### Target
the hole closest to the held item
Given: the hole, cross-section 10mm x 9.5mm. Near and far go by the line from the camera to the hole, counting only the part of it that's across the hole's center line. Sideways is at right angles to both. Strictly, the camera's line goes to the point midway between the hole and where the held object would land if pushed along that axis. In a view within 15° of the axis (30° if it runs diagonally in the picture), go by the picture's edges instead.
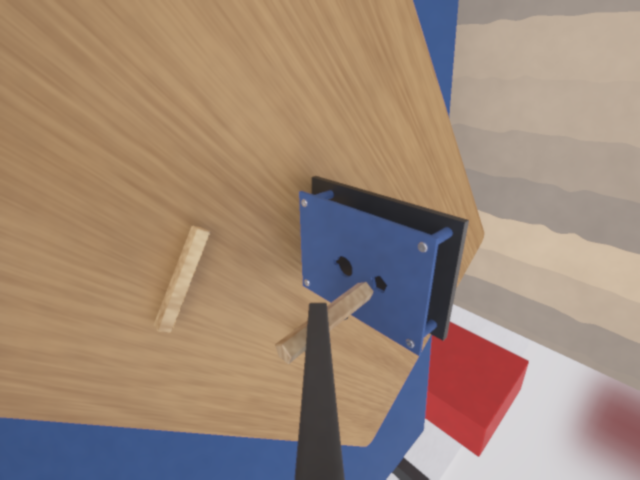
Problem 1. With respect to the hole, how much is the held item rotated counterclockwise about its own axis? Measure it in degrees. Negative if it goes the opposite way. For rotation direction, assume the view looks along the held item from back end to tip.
-4
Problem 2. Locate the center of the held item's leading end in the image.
[366, 289]
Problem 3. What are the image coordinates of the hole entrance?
[379, 284]
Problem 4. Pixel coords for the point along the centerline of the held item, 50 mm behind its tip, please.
[292, 346]
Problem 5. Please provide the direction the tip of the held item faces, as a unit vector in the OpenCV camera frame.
[0.69, -0.38, 0.62]
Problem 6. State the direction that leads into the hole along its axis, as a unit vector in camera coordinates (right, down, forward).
[0.72, -0.31, 0.61]
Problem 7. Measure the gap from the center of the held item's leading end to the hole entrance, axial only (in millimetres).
9.8 mm
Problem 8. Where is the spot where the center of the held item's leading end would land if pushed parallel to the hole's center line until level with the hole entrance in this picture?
[378, 281]
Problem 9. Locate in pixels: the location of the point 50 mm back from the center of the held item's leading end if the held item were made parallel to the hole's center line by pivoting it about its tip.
[287, 337]
